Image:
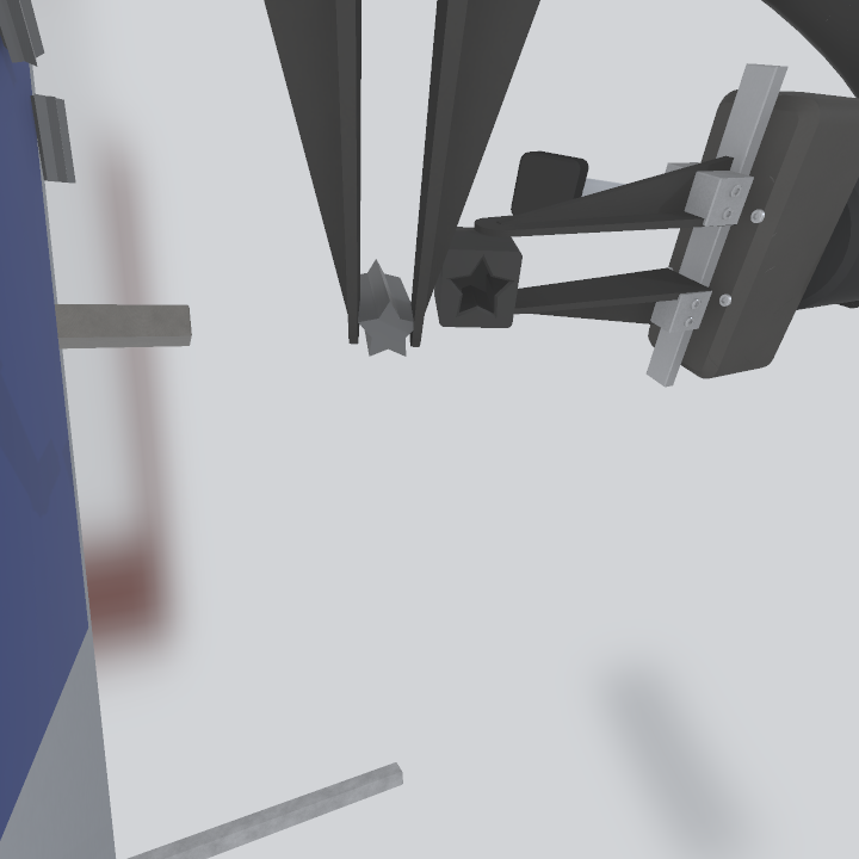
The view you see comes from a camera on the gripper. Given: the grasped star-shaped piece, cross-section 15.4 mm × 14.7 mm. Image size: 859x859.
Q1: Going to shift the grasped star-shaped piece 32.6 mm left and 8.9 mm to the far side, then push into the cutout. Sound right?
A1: Not yet. That move goes the wrong way. Swing the grasped star-shaped piece's back end 6 degrees left and 4 degrees to the far side, pivoting on its tip. Shift the grasped star-shaped piece 32.6 mm right and 8.9 mm to the far side. Then slide it straight in.
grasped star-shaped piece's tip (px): x=375, y=284
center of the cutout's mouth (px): x=479, y=290
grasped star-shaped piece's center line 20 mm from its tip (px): x=381, y=304
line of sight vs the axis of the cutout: 23 degrees
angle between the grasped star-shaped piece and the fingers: 70 degrees
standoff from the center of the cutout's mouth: 2.4 mm
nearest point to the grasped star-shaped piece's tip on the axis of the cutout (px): x=480, y=293
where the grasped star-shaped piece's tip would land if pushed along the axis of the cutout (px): x=375, y=281
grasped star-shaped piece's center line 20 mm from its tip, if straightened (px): x=374, y=310
